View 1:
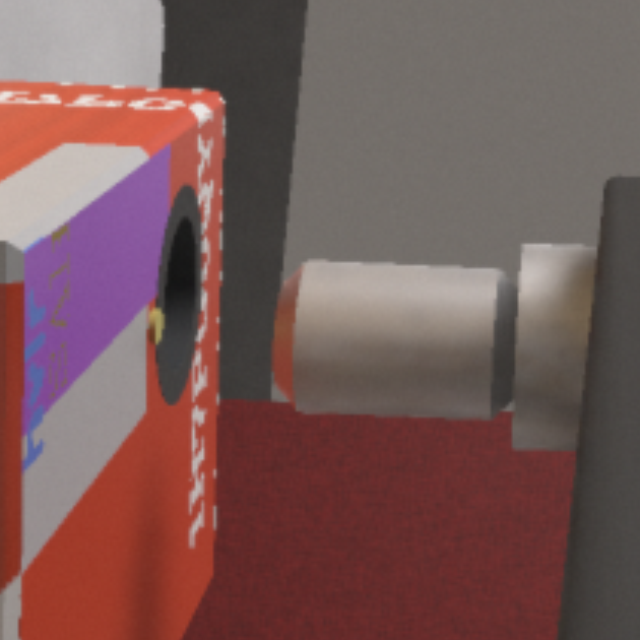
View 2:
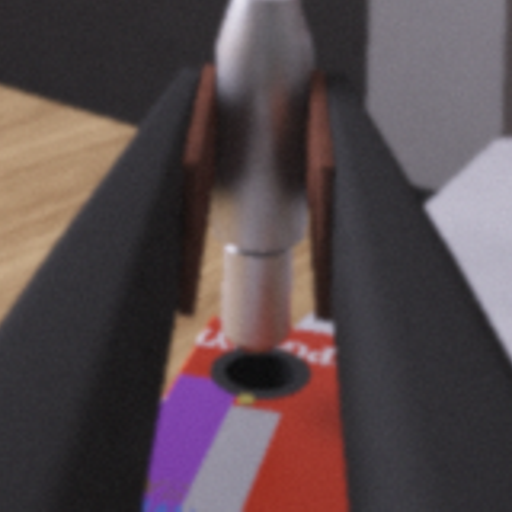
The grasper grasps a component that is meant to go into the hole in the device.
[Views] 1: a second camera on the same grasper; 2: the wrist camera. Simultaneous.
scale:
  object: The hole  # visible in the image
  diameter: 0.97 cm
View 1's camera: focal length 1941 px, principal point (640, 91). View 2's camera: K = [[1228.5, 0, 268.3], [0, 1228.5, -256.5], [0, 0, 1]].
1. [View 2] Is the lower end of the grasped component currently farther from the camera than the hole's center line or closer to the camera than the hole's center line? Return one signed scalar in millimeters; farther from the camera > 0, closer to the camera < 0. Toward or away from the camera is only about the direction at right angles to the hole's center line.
-5.9
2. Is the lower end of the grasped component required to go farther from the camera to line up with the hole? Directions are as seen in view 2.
Yes
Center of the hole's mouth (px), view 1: (180, 294)
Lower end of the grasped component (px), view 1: (281, 334)
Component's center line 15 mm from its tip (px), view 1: (535, 346)
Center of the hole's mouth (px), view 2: (260, 371)
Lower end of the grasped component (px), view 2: (255, 340)
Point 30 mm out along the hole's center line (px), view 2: (267, 149)
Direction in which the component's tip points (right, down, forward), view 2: [-0.03, 1.00, 0.01]
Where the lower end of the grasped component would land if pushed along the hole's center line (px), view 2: (254, 395)
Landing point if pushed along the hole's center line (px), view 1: (158, 329)
